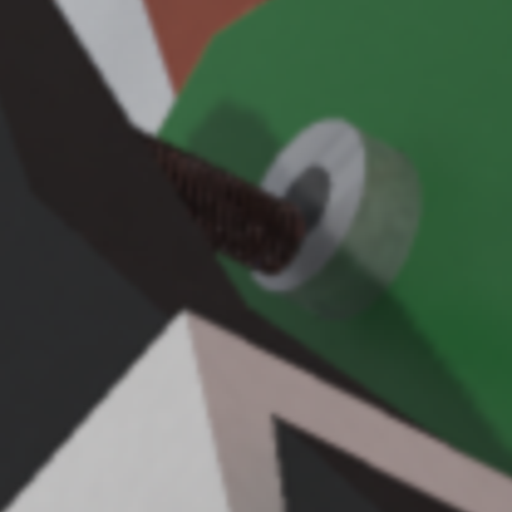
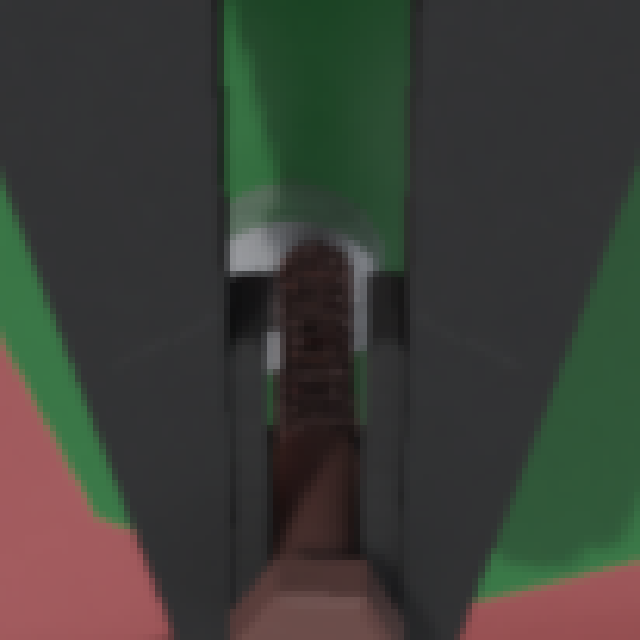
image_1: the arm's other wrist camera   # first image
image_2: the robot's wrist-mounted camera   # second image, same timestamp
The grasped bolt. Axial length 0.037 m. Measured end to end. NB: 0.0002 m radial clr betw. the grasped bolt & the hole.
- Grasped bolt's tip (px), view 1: (281, 241)
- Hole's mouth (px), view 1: (304, 203)
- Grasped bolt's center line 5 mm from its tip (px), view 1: (217, 209)
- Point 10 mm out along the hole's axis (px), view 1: (176, 135)
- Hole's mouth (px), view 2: (291, 300)
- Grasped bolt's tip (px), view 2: (316, 273)
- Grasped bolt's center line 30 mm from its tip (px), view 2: (316, 572)
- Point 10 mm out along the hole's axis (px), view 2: (290, 395)
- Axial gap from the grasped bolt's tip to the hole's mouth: 1.3 mm
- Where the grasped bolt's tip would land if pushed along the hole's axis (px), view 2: (316, 261)
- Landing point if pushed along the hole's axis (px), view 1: (298, 250)

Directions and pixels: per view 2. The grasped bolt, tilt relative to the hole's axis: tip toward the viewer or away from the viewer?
Away

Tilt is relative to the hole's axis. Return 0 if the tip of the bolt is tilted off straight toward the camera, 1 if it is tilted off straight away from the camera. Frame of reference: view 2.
1

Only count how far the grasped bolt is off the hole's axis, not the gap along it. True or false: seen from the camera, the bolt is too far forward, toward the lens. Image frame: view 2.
True

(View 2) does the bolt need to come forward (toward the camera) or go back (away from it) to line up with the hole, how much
back, 3.0 mm

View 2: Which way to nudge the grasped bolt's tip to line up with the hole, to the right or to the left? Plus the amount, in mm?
Left, 1.5 mm
